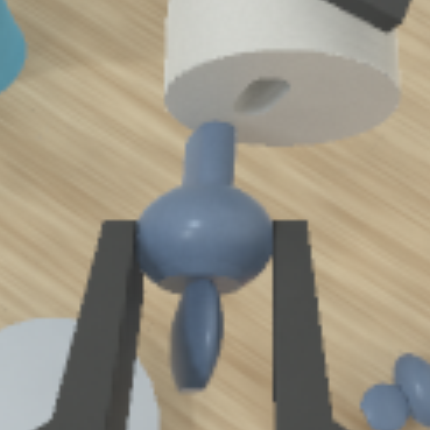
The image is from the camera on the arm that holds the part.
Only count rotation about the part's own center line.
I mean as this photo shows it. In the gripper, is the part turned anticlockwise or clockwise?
Clockwise
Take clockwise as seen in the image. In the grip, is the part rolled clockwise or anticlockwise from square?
Clockwise
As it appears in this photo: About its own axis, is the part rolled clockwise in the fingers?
Yes
